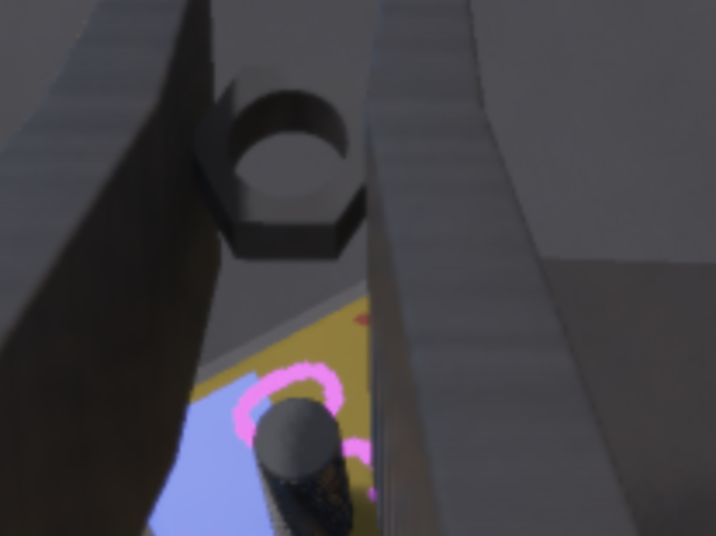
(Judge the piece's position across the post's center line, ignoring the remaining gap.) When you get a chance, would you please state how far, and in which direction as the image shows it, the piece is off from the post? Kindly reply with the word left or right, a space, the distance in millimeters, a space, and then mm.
right 2.5 mm

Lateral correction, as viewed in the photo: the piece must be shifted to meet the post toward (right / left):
Left

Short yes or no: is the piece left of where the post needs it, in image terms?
No
